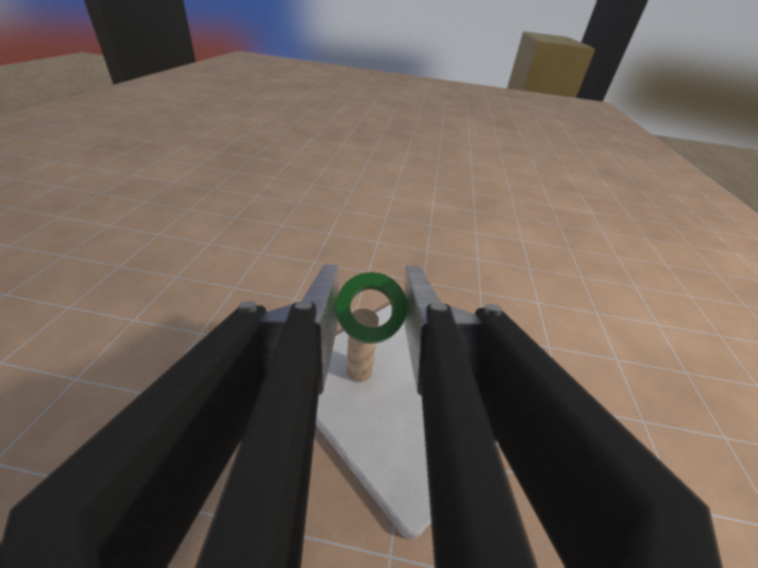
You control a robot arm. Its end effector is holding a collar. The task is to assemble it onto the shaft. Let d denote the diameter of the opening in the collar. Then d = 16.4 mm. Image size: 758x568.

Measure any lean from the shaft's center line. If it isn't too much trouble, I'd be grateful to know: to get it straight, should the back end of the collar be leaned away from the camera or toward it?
Away

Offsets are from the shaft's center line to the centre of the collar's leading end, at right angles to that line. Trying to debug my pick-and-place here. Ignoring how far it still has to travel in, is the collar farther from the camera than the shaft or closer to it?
Closer

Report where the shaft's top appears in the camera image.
x=364, y=317

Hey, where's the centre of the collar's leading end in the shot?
x=370, y=309

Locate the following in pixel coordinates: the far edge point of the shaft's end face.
x=365, y=308

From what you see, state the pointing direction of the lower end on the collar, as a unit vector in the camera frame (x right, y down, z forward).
[-0.10, 0.31, 0.95]

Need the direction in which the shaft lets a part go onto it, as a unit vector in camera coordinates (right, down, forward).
[-0.09, 0.77, 0.64]

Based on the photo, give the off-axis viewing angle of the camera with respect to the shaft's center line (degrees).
44 deg

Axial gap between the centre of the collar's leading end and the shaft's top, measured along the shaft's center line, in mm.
14 mm

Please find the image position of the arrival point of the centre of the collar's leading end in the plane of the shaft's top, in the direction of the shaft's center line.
x=368, y=332
